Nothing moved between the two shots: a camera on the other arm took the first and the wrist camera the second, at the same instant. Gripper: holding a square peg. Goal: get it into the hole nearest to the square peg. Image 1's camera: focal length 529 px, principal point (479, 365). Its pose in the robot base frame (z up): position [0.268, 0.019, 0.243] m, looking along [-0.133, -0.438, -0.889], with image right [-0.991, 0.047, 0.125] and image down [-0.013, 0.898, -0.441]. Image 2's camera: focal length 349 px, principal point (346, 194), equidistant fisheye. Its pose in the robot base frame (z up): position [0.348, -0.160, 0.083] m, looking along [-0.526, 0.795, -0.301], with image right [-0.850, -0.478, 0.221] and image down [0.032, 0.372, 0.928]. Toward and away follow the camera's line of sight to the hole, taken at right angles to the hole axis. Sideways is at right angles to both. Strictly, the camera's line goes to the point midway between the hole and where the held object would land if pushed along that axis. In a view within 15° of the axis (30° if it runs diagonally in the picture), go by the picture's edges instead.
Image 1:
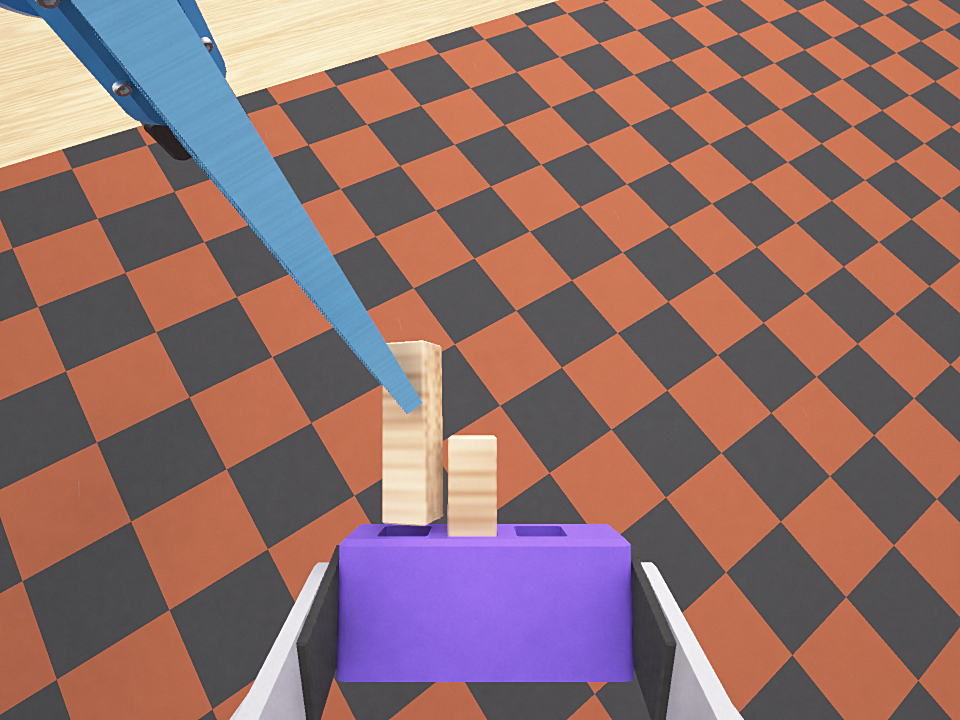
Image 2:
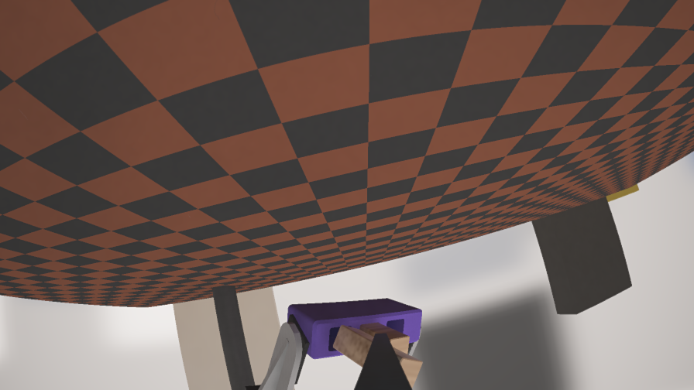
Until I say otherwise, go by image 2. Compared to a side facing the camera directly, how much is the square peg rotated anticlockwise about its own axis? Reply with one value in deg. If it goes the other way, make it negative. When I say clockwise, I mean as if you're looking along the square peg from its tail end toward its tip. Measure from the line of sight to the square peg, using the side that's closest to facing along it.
14

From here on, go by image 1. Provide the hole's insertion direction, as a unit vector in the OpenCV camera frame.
[0.00, 1.00, -0.10]

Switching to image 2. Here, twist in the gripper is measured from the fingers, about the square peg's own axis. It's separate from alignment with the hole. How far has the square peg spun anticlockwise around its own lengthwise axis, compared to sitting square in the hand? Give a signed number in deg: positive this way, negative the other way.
-28

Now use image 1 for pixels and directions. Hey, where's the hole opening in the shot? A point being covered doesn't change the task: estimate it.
(405, 531)

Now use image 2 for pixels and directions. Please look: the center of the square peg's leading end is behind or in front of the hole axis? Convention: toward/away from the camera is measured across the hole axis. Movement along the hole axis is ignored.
behind

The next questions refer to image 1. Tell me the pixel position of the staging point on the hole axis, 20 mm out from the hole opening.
(406, 452)

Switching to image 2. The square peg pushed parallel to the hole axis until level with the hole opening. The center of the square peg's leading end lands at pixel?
(343, 336)

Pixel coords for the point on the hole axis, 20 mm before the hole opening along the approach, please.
(363, 352)

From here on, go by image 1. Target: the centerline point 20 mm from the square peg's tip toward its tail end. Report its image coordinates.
(413, 443)

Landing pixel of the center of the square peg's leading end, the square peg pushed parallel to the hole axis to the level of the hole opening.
(413, 530)

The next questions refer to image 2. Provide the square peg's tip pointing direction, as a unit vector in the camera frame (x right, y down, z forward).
[-0.51, 0.02, 0.86]

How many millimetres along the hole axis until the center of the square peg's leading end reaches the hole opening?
3 mm

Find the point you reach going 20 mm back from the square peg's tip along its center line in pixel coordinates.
(369, 352)

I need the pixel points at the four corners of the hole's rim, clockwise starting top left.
(329, 327), (352, 325), (350, 348), (328, 351)

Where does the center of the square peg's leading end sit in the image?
(346, 338)

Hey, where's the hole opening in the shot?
(340, 338)

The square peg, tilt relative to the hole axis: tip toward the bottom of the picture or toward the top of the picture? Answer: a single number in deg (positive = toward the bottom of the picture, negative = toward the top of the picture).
-1

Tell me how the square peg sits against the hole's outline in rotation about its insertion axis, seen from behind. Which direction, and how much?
Clockwise, 19 degrees

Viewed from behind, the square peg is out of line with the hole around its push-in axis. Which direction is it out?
Clockwise

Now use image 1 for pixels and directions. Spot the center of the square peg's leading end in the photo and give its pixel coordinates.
(413, 520)
